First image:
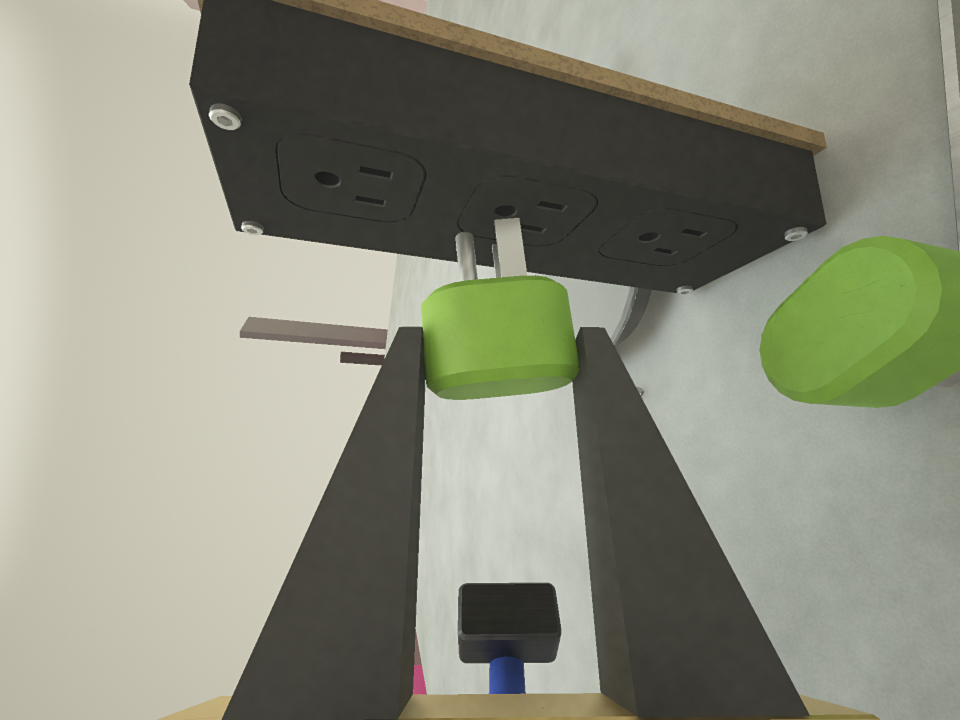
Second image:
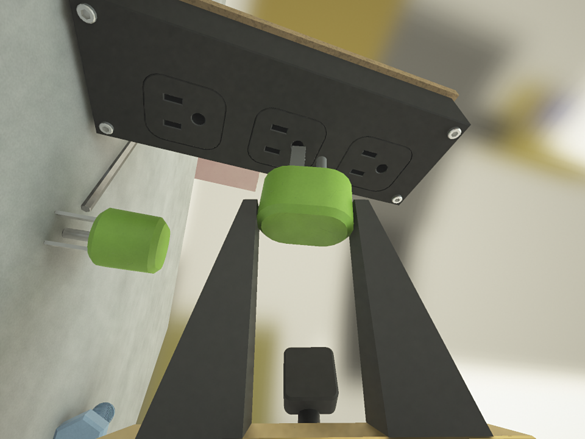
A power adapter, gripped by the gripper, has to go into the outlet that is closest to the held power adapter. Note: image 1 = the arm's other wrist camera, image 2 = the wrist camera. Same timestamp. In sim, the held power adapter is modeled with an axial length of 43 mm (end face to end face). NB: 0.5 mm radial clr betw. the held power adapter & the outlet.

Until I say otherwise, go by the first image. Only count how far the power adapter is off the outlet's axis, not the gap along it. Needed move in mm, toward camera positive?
-4.3 mm
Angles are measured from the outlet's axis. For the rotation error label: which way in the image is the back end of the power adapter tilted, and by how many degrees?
Right, 5.7°
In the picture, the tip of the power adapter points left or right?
left
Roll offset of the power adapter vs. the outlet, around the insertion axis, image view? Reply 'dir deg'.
ccw 17.3
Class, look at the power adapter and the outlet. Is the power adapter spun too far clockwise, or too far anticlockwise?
anticlockwise
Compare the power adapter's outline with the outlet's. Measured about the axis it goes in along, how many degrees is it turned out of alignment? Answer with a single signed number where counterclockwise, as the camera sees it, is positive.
+17.3 degrees
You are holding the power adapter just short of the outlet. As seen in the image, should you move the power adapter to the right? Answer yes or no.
Yes
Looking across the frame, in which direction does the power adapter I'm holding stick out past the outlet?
To the left.
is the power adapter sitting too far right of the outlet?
no
